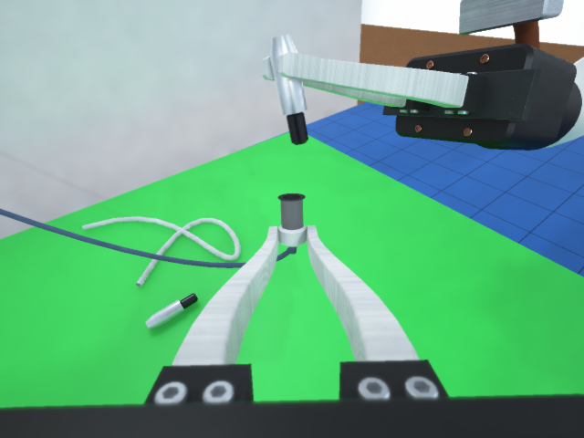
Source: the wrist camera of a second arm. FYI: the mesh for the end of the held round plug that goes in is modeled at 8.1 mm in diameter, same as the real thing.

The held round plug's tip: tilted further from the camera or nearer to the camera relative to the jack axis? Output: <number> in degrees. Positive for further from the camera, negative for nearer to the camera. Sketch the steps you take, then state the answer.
If it were straight, the held round plug would be seen about 83° from end-on
It's seen about 78° from end-on
Its back end leans 83 - 78 = 5° nearer to the camera, so its tip points further from the camera
Answer: 5
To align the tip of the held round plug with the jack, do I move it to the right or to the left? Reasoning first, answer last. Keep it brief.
Tip at (300, 143), jack at (291, 197)
Gap along the axis ≈ 25.5 mm
Pushed straight in, it lands at (301, 196)
Its miss has a component of 9.6 px to the right
Scale that way ≈ 2.05 px/mm
Offset = 9.6 / 2.05 = 4.7 mm
Answer: Left
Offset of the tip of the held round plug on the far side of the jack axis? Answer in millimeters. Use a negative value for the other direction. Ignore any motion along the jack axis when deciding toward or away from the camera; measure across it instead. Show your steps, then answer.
Tip at (300, 143), jack at (291, 197)
Gap along the axis ≈ 25.5 mm
Pushed straight in, it lands at (301, 196)
Its miss has a component of 0.5 px further from the camera
Scale that way ≈ 0.58 px/mm
Offset = 0.5 / 0.58 = 0.9 mm
Answer: 0.9
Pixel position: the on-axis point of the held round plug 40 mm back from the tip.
(282, 46)
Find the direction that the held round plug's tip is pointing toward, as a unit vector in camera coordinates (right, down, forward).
[0.20, 0.88, 0.43]
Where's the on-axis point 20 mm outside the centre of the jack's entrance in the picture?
(290, 155)
